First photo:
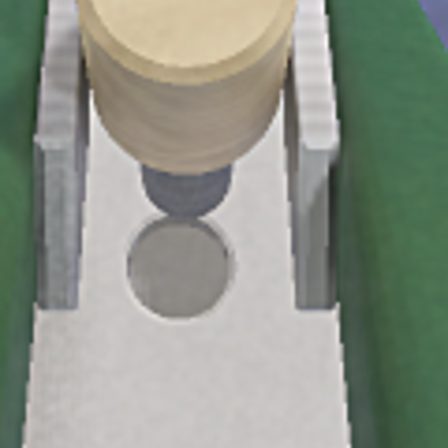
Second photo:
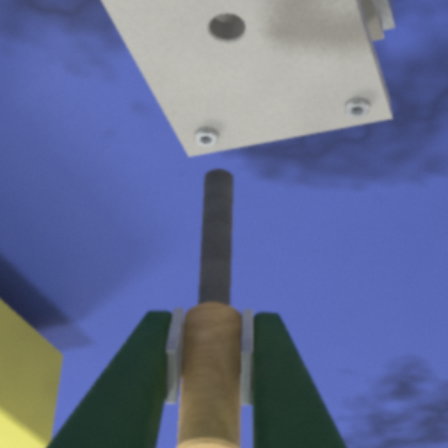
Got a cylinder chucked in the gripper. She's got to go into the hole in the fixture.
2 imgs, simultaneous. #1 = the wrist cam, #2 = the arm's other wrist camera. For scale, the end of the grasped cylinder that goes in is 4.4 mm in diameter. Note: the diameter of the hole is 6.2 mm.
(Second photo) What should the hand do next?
It's lined up and straight, so push it straight in.
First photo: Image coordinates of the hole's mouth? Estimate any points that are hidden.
(178, 266)
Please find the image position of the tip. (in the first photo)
(186, 174)
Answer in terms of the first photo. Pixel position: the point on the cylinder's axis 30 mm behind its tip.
(186, 48)
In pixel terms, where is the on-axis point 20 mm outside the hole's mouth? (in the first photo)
(177, 216)
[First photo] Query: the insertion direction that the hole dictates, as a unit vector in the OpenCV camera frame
[0.00, 0.31, 0.95]
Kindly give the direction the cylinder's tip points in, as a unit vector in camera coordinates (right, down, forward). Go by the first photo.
[0.00, 0.31, 0.95]
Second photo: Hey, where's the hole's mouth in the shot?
(227, 28)
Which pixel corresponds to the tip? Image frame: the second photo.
(219, 176)
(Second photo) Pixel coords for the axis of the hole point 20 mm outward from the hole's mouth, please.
(224, 116)
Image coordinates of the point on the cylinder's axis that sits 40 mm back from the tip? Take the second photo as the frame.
(209, 429)
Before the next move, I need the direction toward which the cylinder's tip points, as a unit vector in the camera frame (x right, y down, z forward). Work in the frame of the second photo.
[0.03, -0.76, 0.65]
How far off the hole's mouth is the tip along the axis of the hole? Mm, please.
31.7 mm
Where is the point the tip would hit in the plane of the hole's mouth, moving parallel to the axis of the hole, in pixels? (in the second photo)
(224, 29)
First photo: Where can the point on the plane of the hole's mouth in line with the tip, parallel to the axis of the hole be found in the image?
(186, 260)
